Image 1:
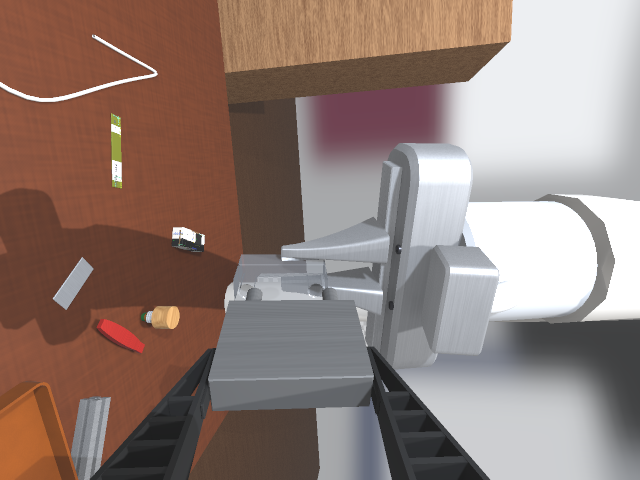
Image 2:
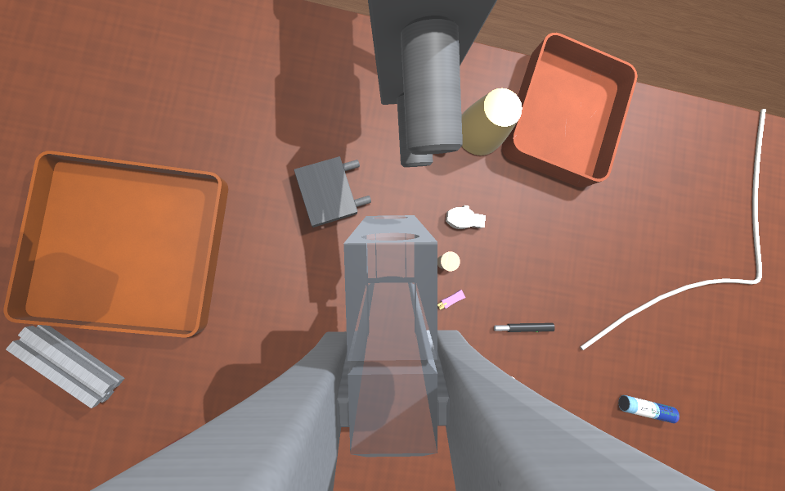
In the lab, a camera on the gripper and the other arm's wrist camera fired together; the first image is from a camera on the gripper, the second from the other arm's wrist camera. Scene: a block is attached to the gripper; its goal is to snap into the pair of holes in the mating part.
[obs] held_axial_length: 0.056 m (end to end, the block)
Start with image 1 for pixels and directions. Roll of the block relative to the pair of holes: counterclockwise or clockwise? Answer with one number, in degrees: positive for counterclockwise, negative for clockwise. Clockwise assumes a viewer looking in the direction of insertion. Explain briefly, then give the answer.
Across its leading end, its midline runs from (247,293) to (336,292)
Matched to the pair of holes, that would run from (247,293) to (336,292)
So it's rolled about 0°
Answer: 0

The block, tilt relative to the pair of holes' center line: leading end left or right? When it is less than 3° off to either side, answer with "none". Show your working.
Leading end at (292,293)
50 mm back along its center line: (292,379)
If it were straight, that would be at (291,373)
The difference has a component of 0.8 px right
At about 3.05 px/mm, that's 0.8 / 3.05 = 0.3 mm
Its tail end leans asin(0.3 / 50) = 0° that way
Answer: none

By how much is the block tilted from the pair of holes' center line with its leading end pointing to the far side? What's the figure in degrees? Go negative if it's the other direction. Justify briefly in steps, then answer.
Leading end at (292,293)
50 mm back along its center line: (292,379)
If it were straight, that would be at (291,373)
The difference has a component of 5.5 px to the far side
At about 2.34 px/mm, that's 5.5 / 2.34 = 2.4 mm
Its tail end leans asin(2.4 / 50) = 3° that way, so its leading end points to the near side
Answer: -3

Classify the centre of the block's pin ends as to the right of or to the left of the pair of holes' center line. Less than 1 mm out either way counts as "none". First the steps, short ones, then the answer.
Leading end at (292,293), pair of holes at (281,291)
Gap along the axis ≈ 11.3 mm
Pushed straight in, it lands at (292,280)
Its miss has a component of 10.9 px right
Scale that way ≈ 2.06 px/mm
Offset = 10.9 / 2.06 = 5.3 mm
Answer: Right

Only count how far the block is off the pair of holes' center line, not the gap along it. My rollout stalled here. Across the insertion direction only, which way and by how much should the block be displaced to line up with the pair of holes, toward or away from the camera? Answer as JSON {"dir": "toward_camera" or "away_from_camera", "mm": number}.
{"dir": "away_from_camera", "mm": 5.9}

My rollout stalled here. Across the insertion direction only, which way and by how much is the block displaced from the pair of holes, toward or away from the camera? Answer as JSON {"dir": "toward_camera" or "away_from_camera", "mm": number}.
{"dir": "toward_camera", "mm": 5.9}
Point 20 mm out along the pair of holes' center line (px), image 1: (279,315)
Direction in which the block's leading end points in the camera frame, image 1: [-0.07, -0.44, 0.90]
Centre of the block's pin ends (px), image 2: (423,161)
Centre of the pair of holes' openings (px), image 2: (390,224)
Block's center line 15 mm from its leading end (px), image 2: (418,68)
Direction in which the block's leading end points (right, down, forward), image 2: [0.06, 0.99, 0.13]
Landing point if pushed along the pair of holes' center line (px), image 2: (423,227)

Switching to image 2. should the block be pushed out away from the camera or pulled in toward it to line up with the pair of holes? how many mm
pushed out away from the camera, 5.2 mm

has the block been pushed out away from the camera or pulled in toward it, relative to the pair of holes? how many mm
pulled in toward the camera, 5.2 mm

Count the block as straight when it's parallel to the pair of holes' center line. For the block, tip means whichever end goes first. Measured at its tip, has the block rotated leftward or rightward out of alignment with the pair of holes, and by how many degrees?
Rightward, 3°
